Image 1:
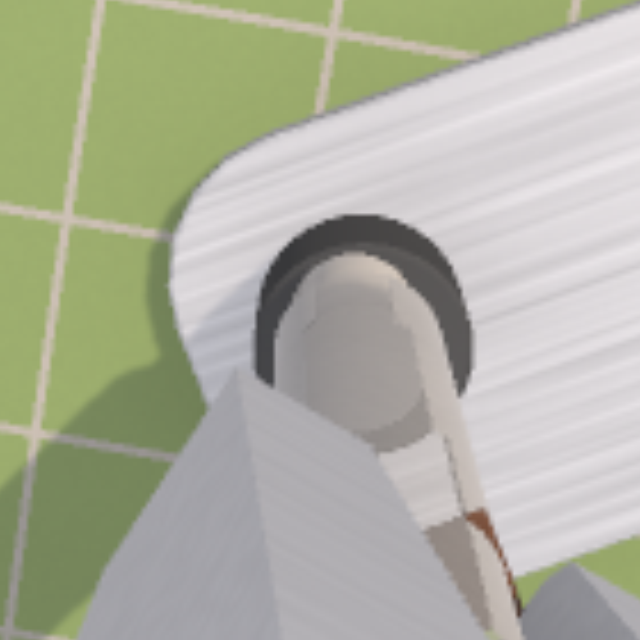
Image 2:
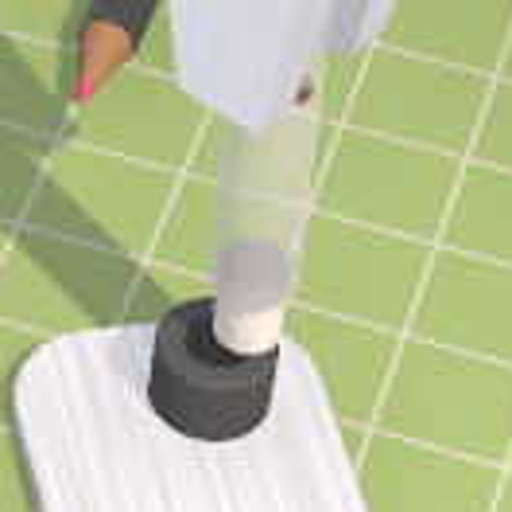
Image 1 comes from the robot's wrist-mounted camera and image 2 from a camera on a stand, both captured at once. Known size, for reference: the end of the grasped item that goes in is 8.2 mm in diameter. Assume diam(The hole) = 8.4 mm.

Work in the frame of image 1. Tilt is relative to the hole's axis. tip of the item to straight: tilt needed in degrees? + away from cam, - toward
+2°
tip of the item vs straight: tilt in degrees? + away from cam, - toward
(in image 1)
-2°
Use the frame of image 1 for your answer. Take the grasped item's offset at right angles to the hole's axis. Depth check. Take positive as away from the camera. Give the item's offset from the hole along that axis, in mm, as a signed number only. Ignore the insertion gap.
-3.4
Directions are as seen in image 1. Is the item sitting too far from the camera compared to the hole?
No
